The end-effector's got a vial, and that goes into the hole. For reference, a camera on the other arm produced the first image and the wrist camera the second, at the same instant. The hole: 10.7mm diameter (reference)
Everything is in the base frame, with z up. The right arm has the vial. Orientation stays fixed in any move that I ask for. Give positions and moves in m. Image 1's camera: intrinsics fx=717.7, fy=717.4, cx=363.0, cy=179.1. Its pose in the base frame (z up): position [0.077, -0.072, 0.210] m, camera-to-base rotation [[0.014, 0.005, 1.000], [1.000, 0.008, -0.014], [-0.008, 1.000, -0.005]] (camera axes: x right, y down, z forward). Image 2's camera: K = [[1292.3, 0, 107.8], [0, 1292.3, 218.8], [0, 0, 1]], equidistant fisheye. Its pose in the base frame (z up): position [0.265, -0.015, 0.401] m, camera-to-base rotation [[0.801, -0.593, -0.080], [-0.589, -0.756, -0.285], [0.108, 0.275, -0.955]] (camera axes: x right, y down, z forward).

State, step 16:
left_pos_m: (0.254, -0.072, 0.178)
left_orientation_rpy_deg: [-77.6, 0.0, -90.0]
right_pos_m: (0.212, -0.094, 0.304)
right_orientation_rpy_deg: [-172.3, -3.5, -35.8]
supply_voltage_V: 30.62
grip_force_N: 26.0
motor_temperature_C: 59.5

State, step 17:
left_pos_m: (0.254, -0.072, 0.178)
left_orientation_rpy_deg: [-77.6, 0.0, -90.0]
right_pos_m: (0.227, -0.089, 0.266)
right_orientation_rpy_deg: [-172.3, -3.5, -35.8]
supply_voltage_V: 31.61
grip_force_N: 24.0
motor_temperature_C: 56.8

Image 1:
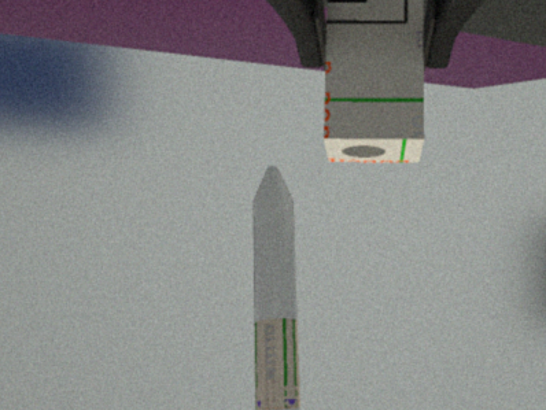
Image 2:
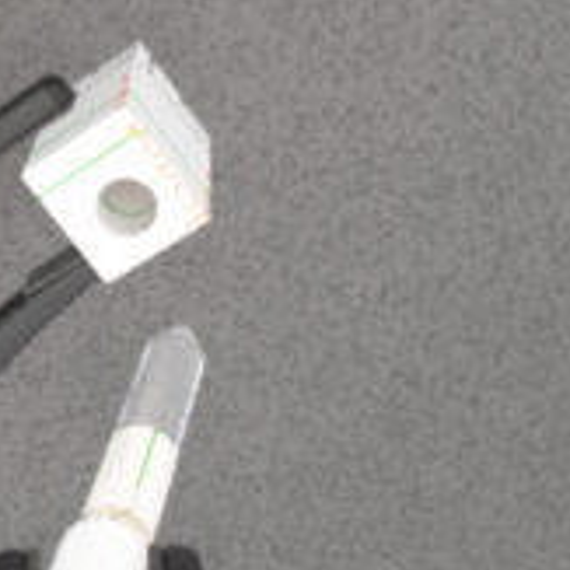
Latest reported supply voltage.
31.61 V
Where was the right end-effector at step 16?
(0.212, -0.094, 0.304)
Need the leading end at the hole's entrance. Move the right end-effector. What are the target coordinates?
(0.232, -0.068, 0.262)
